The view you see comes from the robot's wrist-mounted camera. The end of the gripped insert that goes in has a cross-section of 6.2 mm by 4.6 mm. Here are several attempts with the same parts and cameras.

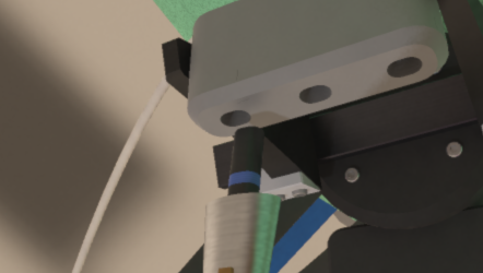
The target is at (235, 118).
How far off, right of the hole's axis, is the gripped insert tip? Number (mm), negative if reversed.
3
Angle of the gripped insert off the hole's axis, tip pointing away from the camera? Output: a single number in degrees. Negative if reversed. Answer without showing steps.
-2.2
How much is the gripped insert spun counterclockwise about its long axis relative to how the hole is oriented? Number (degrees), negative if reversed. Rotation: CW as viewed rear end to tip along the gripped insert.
-0.4
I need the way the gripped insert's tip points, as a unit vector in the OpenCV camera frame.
[0.07, -0.87, 0.48]

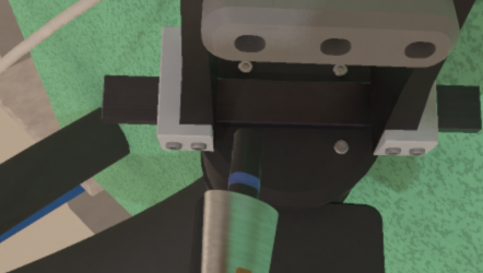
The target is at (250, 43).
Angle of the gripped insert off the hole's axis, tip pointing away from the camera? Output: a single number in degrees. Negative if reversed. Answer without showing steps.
-0.4
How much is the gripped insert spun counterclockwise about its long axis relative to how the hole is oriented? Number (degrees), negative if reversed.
-27.6
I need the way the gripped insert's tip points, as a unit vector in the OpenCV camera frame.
[0.07, -0.86, 0.51]

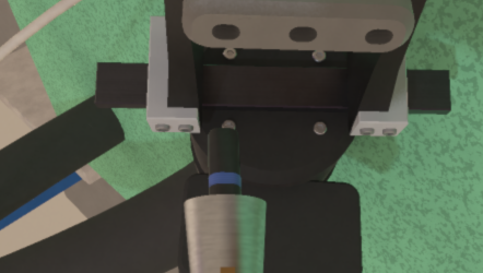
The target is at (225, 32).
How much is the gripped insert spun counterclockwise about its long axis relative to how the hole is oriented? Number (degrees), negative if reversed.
-2.0
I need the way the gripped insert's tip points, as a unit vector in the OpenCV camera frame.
[-0.05, -0.87, 0.50]

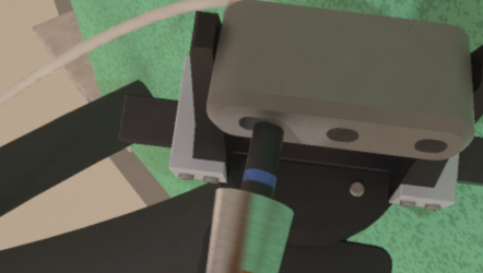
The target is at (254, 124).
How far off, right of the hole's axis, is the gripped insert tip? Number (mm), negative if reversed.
3
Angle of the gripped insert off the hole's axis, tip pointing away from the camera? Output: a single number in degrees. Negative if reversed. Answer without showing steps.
-2.5
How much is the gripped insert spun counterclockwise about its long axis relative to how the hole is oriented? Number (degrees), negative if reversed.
-20.3
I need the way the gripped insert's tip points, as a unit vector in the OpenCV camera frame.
[0.17, -0.89, 0.42]

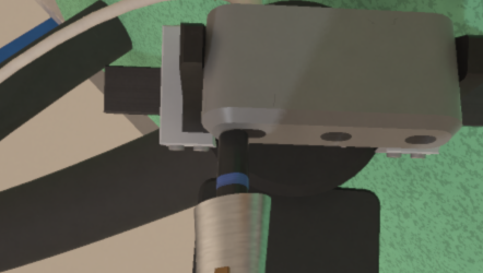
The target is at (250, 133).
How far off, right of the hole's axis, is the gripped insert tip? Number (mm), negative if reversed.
-3
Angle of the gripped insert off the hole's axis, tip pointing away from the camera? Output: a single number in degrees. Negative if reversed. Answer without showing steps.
13.8
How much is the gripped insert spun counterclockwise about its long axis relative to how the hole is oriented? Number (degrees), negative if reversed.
23.6
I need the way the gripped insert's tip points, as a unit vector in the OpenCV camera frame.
[-0.01, -0.86, 0.51]
